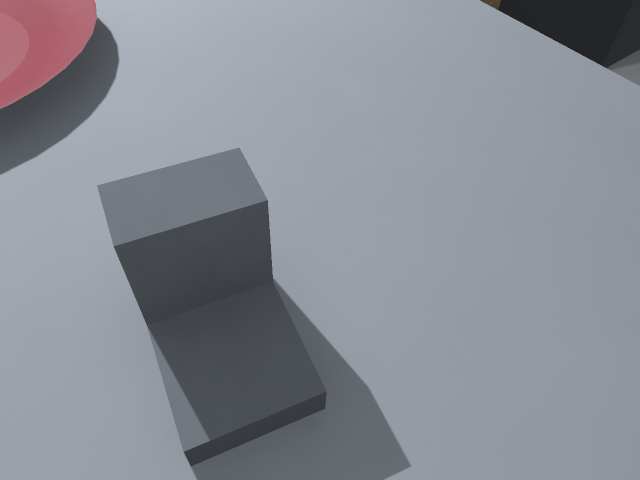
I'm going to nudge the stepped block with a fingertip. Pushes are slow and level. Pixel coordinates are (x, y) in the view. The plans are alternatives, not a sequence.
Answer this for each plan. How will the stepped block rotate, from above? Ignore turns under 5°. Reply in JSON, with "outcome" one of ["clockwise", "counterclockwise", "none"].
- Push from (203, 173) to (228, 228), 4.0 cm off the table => {"outcome": "clockwise"}
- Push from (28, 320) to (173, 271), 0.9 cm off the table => {"outcome": "clockwise"}
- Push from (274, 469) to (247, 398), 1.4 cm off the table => {"outcome": "none"}
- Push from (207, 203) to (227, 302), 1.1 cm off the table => {"outcome": "clockwise"}
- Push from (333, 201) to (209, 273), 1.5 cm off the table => {"outcome": "counterclockwise"}
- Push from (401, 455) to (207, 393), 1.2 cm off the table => {"outcome": "clockwise"}
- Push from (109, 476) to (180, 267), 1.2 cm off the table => {"outcome": "clockwise"}
